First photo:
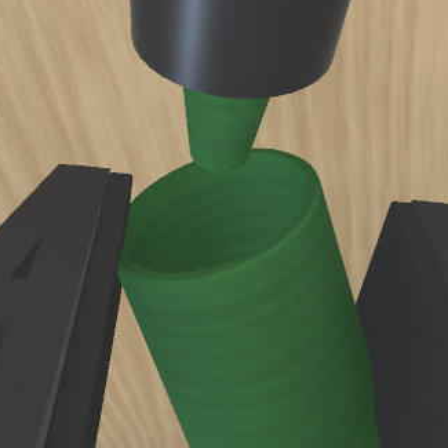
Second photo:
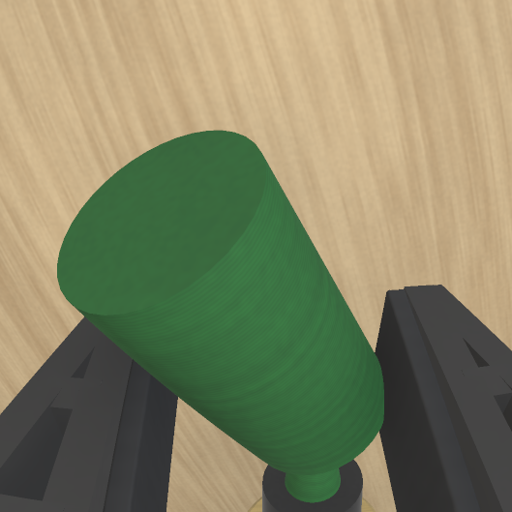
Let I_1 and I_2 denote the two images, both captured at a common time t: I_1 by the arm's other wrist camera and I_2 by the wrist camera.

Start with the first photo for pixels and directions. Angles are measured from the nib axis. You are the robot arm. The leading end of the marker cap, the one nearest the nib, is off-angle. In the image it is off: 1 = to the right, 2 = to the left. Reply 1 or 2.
2
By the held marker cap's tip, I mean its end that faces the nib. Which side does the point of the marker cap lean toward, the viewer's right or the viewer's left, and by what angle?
The viewer's left, 23°
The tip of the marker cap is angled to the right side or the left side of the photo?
It is angled to the left side.
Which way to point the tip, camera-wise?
Toward the camera.
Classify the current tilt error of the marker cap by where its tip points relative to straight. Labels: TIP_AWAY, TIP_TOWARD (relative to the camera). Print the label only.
TIP_AWAY
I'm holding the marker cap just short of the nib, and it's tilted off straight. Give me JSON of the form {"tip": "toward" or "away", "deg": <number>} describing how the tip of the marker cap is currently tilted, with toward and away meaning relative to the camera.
{"tip": "away", "deg": 14}
